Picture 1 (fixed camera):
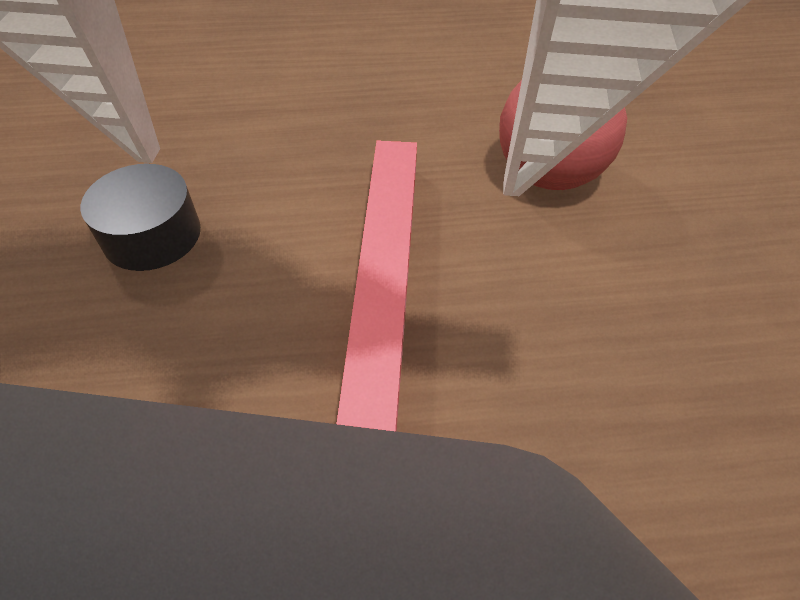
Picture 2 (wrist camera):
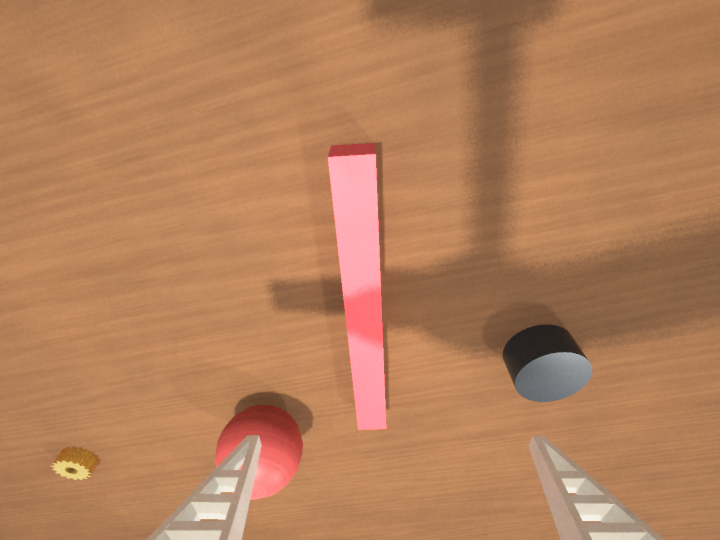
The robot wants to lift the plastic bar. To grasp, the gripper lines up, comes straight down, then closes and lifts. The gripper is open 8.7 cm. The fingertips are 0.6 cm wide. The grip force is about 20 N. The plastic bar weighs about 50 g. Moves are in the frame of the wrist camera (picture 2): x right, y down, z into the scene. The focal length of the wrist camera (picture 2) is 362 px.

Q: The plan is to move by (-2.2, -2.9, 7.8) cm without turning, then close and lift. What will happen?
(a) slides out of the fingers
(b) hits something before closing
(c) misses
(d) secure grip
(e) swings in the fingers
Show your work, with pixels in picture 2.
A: Open fingertips: (259, 318) and (421, 318)
Their height above the table: 0.9 cm
Way in: clear.
The fingers overlap it by 0.8 cm from their tips.
Width at the pads: 1.8 cm
Once gripped, the pads press on it head-on.
Weight: about 50 g
Center of mass: (364, 317), 0.1 cm horizontally from the middle of where it's gripped
The pads can hold that.
Answer: d
